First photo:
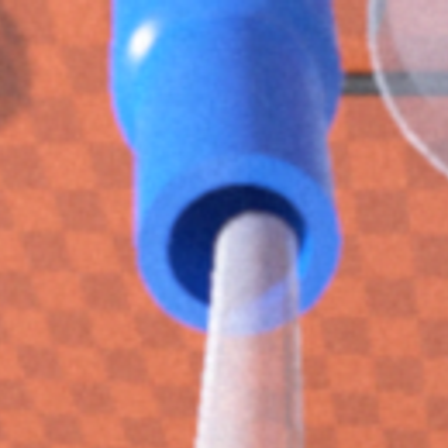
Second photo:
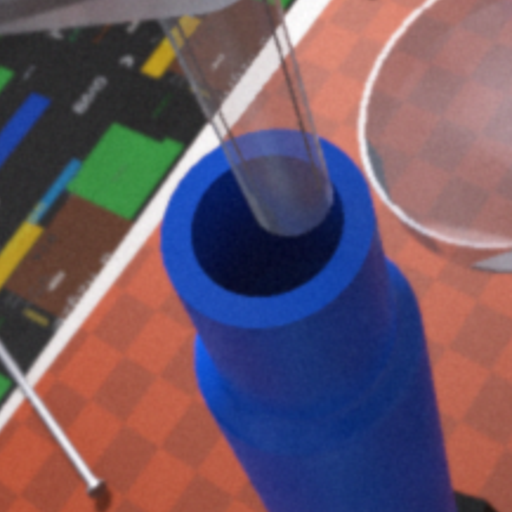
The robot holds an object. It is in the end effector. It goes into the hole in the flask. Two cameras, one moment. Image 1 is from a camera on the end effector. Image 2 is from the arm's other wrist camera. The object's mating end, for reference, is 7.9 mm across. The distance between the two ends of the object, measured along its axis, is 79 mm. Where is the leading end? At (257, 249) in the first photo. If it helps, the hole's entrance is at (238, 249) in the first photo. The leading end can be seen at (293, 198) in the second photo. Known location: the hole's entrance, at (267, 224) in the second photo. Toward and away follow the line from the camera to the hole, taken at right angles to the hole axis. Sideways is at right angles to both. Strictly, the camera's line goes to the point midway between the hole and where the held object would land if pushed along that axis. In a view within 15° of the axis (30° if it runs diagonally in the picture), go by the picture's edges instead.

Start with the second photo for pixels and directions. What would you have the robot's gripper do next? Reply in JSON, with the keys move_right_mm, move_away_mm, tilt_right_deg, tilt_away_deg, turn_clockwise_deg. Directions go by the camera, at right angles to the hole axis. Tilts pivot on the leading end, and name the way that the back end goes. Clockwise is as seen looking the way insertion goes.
{"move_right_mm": -2.5, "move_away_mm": 0.3, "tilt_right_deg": 2, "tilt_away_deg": -4, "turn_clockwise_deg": 0}
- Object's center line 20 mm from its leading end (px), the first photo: (252, 404)
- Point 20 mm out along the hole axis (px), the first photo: (249, 400)
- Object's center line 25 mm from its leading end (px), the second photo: (224, 18)
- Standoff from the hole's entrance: 3.3 mm
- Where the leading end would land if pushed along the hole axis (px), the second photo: (298, 216)
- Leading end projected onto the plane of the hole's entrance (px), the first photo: (255, 226)
